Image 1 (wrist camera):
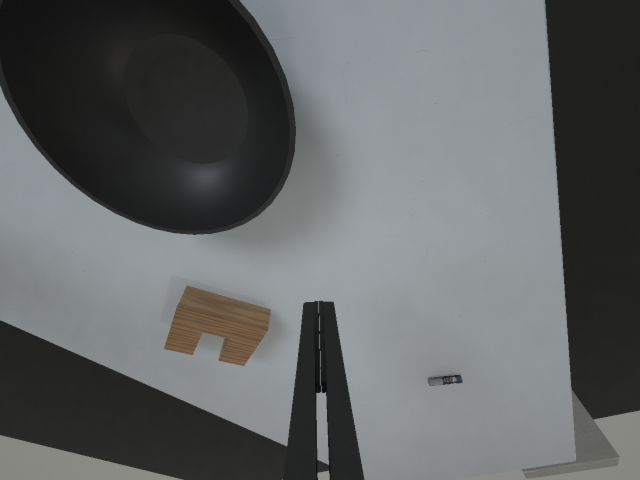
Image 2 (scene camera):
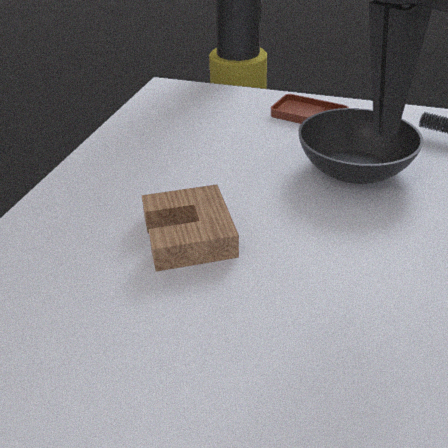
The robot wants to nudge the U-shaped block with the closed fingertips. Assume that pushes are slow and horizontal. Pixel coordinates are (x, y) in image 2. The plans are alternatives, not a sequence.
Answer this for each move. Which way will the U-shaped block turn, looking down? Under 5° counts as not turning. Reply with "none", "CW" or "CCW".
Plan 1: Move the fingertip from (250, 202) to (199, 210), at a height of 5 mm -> CCW
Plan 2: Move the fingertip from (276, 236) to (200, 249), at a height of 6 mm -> CW
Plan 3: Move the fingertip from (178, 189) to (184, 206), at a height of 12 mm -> none
